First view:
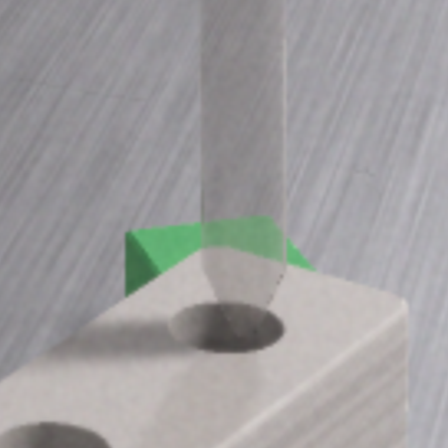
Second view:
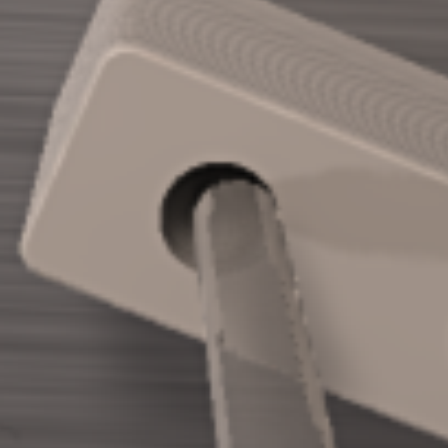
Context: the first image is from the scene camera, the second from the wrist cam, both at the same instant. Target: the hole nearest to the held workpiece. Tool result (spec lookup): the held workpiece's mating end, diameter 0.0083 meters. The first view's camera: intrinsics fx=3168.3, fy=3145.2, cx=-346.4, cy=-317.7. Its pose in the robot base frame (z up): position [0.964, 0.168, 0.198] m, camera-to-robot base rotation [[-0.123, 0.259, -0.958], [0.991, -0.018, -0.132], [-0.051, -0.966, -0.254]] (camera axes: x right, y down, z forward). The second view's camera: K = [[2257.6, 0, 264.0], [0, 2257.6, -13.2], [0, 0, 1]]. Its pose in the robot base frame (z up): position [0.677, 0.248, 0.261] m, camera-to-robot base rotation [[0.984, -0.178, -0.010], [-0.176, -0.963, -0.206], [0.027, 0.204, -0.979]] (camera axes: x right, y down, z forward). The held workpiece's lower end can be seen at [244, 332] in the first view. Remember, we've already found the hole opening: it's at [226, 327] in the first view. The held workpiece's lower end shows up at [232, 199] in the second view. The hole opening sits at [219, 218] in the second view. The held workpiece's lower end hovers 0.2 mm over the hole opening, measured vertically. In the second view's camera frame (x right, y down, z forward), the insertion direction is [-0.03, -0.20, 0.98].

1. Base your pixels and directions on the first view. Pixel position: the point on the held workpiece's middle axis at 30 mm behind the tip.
[242, 61]
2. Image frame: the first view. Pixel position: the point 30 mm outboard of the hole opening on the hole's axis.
[225, 52]
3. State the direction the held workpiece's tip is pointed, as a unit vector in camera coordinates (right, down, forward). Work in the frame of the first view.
[0.06, 0.96, 0.29]
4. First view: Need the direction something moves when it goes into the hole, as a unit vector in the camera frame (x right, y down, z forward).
[0.05, 0.97, 0.25]
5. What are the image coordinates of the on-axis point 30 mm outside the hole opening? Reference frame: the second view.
[221, 326]
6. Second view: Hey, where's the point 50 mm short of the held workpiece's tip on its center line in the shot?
[266, 393]
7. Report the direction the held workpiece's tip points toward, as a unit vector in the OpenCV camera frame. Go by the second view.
[-0.07, -0.20, 0.98]
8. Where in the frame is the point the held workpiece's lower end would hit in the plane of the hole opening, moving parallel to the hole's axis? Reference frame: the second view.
[232, 199]
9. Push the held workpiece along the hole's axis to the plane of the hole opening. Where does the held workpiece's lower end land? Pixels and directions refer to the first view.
[244, 334]
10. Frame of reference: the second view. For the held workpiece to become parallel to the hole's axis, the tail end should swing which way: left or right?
Left
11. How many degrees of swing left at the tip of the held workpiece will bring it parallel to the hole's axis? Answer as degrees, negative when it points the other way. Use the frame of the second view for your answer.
-2
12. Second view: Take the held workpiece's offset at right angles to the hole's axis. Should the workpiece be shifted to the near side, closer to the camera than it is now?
No
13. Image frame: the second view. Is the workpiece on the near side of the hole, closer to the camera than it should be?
Yes
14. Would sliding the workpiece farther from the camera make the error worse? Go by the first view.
No
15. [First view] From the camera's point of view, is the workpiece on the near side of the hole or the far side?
The near side.
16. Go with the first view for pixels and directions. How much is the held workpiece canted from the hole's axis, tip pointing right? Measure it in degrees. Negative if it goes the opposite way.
0
